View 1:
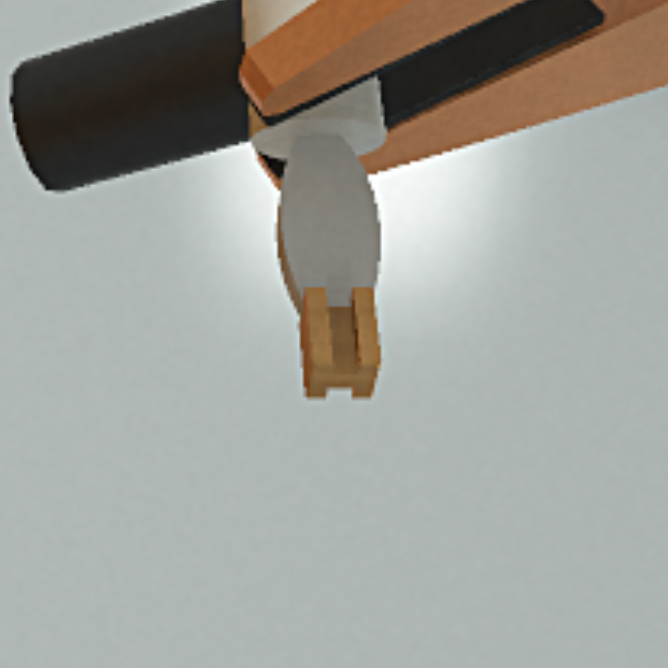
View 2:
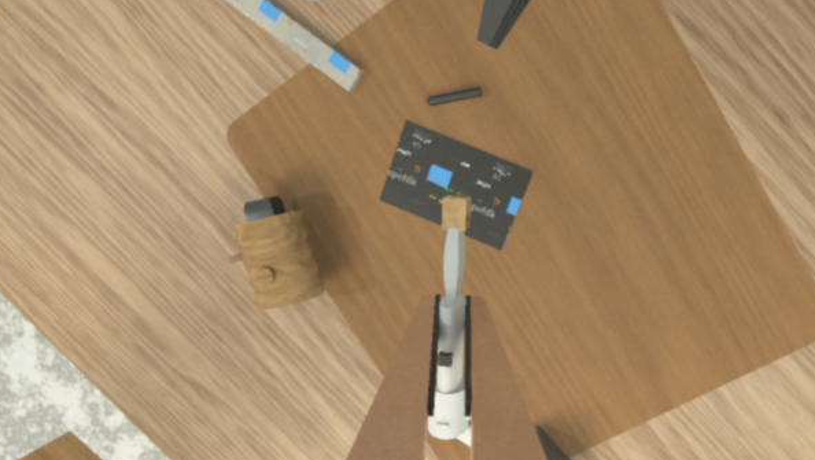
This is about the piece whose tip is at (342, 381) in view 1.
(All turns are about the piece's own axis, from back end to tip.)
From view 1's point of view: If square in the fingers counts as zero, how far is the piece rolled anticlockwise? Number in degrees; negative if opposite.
-12
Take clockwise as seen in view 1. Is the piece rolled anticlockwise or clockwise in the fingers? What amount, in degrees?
12° clockwise
